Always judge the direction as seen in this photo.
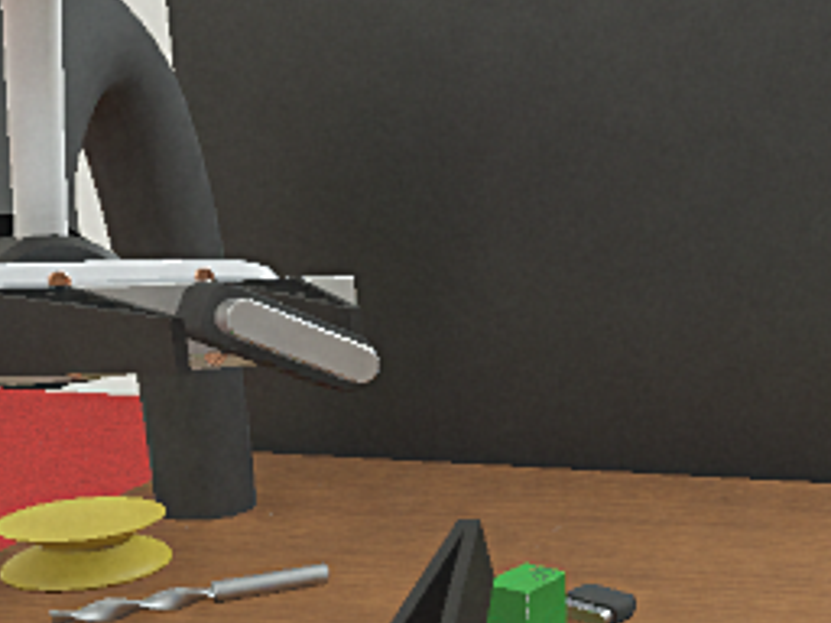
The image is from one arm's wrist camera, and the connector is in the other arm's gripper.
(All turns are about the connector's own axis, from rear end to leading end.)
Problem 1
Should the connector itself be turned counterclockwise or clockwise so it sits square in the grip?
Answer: Counterclockwise

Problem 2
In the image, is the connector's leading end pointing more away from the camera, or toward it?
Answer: Toward

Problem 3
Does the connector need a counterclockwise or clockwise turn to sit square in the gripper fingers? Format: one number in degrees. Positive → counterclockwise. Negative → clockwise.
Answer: 25.5
